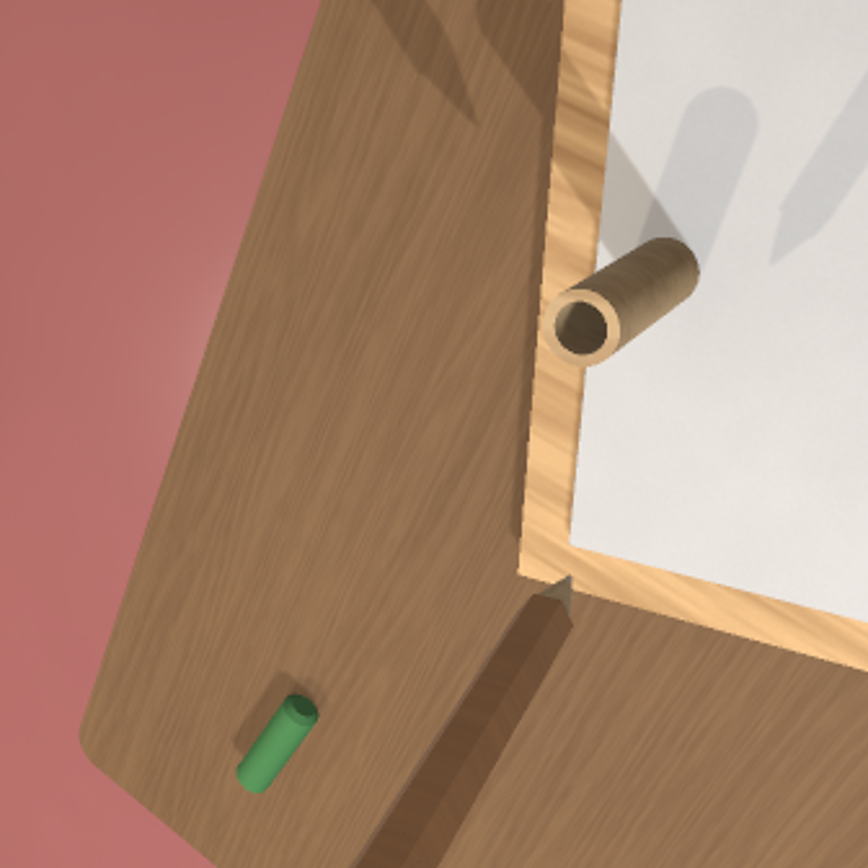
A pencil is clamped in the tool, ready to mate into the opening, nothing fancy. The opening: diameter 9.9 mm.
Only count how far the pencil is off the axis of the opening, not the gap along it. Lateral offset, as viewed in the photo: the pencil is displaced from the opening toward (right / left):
Right
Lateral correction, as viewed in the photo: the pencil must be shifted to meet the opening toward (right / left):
Left
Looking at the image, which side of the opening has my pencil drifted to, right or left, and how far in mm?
Right, 9.9 mm
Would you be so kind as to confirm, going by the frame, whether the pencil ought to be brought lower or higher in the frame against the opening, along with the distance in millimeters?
Higher, 37.9 mm
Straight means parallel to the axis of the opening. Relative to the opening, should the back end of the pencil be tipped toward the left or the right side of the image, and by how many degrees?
Toward the left side, 7 degrees
